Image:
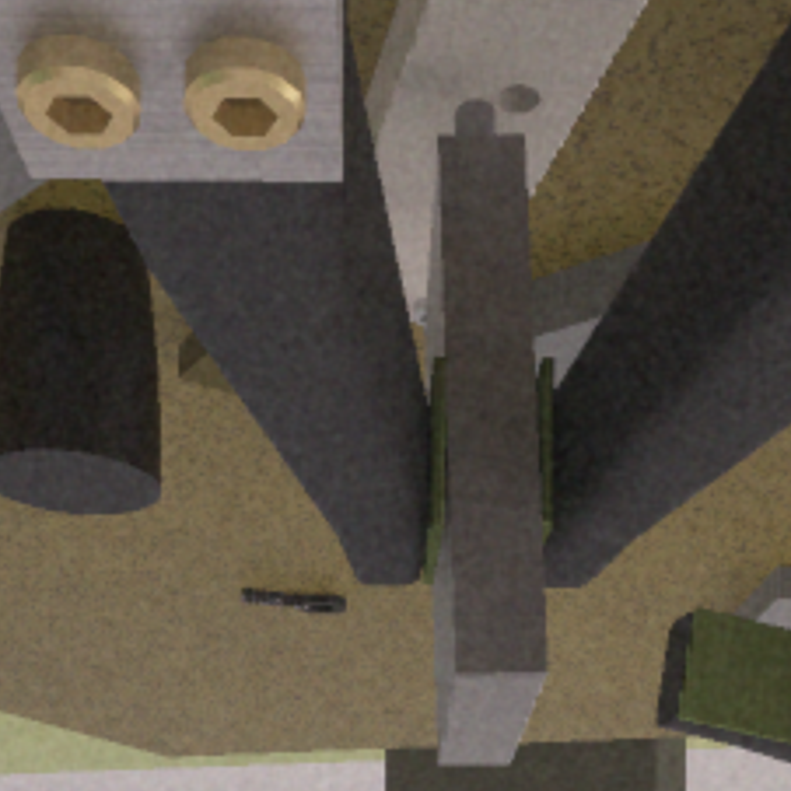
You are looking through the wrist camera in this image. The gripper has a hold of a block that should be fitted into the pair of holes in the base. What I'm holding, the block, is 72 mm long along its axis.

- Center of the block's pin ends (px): [466, 182]
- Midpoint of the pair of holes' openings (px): [487, 158]
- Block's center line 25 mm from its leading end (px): [473, 365]
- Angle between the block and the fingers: 83 degrees
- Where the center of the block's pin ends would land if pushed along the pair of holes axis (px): [467, 150]
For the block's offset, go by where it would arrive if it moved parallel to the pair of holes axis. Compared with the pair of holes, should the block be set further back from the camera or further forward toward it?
Further back
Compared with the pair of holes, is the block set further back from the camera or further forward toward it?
Further forward
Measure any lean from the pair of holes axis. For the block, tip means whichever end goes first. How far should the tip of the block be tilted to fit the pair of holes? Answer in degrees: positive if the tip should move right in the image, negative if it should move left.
+3°
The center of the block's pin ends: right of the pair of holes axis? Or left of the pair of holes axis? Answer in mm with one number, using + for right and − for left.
-2.6
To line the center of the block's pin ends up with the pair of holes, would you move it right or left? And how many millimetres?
2.6 mm right
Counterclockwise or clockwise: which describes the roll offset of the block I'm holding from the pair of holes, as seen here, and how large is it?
Counterclockwise, 13°.
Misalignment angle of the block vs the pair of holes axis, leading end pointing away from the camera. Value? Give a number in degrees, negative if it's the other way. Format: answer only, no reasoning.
7
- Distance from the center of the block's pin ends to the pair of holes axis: 3.2 mm
